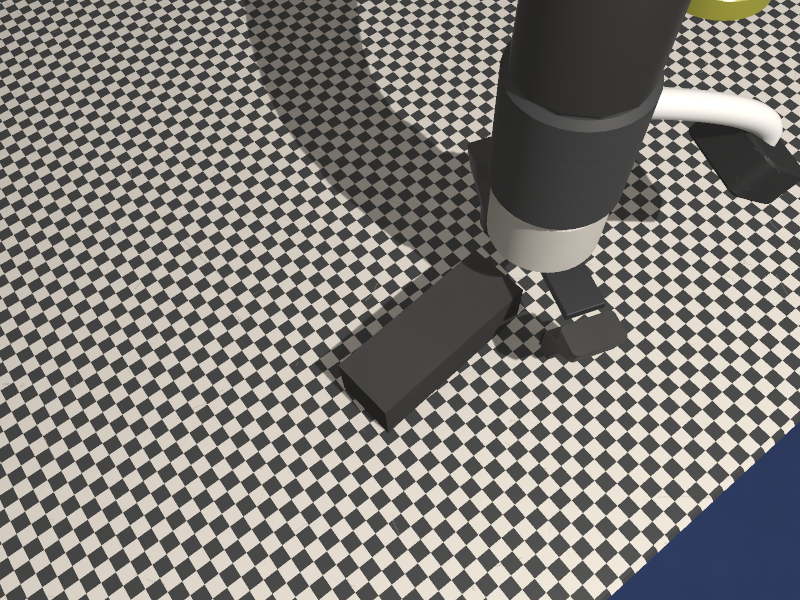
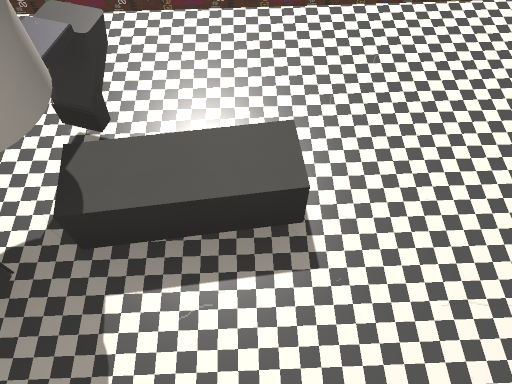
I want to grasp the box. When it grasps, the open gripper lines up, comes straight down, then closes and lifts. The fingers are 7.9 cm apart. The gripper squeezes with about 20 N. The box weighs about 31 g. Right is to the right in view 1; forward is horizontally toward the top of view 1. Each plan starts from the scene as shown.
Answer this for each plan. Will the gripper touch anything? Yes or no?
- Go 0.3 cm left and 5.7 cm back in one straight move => Yes
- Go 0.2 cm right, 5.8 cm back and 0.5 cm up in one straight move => Yes
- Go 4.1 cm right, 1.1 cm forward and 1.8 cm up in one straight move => No
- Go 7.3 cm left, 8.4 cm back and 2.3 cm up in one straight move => Yes
